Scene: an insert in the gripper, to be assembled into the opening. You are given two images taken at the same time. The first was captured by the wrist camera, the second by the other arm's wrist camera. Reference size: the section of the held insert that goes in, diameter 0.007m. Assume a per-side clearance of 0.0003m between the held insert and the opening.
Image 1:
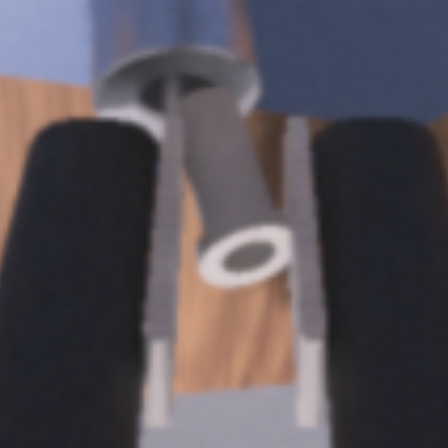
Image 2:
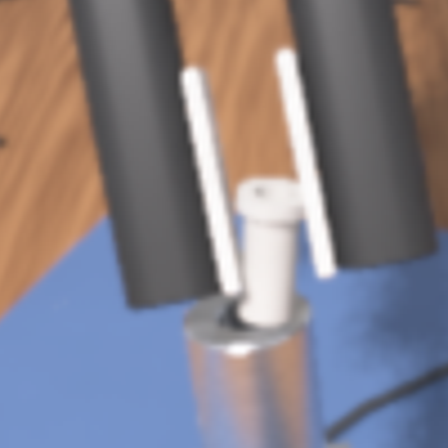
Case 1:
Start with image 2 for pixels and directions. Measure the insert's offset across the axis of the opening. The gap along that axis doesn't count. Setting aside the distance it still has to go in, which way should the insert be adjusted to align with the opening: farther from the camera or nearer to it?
Farther
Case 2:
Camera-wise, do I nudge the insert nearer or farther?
farther
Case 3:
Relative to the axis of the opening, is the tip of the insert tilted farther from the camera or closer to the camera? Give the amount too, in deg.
Closer, 2°
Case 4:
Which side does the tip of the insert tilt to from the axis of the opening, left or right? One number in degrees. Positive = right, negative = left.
-10
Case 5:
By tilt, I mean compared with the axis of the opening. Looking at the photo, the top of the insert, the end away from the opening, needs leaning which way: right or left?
left
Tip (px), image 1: (204, 109)
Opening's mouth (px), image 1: (176, 98)
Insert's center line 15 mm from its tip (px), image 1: (243, 239)
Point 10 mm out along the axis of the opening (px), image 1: (184, 187)
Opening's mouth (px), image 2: (246, 314)
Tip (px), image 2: (266, 312)
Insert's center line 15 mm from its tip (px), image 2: (273, 206)
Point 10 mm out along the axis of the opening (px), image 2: (238, 246)
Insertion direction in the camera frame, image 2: [0.07, 0.88, 0.47]
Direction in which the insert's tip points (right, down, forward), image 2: [-0.09, 0.90, 0.42]
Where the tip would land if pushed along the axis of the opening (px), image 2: (266, 317)
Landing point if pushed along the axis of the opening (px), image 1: (203, 103)
